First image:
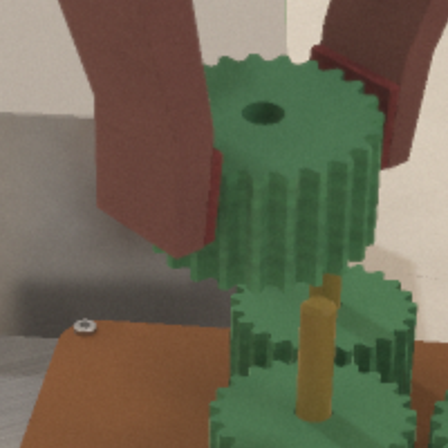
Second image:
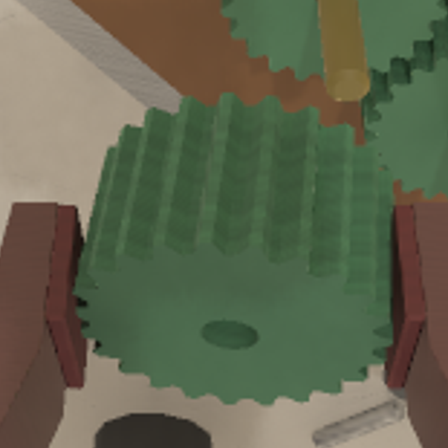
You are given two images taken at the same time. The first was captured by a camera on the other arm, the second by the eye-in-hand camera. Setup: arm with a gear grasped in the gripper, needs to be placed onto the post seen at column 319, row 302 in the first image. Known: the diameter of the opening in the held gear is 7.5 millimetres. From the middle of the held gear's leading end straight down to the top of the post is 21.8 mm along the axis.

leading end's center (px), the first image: [261, 224]
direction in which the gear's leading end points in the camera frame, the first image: [-0.05, 0.79, 0.61]
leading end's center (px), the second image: [247, 192]
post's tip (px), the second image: [348, 90]
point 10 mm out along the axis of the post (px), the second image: [354, 135]
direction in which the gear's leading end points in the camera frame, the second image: [0.11, -0.68, 0.73]
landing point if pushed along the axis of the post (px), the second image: [246, 88]
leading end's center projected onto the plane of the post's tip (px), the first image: [258, 330]
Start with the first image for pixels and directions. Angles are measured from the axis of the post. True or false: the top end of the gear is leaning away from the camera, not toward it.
False
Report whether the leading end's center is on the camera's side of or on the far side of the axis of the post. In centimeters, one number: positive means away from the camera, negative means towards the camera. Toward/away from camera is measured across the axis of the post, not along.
-1.14
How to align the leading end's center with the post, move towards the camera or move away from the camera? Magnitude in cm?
away, 1.14 cm
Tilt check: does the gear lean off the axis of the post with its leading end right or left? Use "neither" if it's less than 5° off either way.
neither
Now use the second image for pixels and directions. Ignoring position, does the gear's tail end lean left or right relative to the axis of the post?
left
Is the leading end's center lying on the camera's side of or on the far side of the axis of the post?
camera's side
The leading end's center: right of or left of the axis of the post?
left
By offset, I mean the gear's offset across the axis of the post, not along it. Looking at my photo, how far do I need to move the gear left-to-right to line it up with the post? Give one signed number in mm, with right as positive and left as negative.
+15.8 mm
